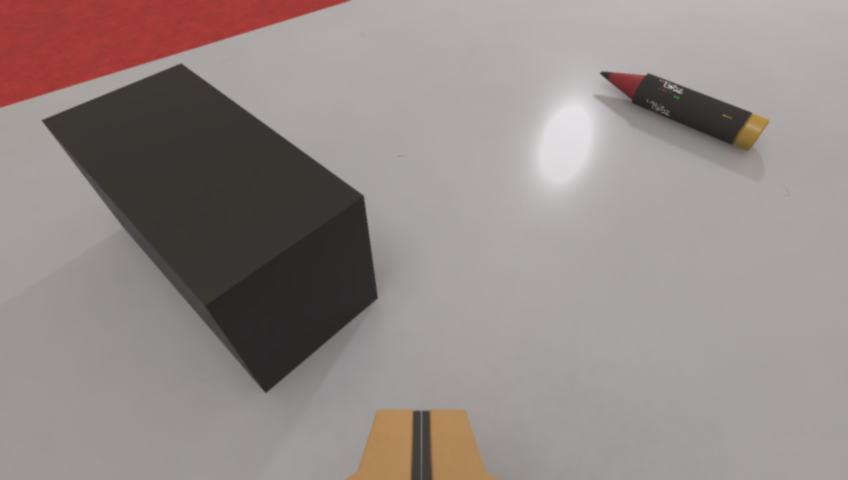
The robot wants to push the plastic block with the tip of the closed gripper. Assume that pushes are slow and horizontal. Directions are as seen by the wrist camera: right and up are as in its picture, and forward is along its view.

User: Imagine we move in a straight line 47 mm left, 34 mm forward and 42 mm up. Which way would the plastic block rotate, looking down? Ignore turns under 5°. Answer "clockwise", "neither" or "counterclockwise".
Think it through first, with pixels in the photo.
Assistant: The push goes from [421, 450] to [265, 260].
In the photo, it goes mostly up.
The center of mass is at [219, 214]. Projected to the push's height, it's at [204, 183].
The push's line passes through the center of mass.
Pushing up, through the center of mass, slides it with almost no turn.
Answer: neither

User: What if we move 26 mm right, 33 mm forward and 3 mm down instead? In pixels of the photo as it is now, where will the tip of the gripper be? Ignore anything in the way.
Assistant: [510, 408]

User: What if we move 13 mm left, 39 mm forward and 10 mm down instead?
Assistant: [379, 426]

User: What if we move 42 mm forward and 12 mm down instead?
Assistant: [422, 428]
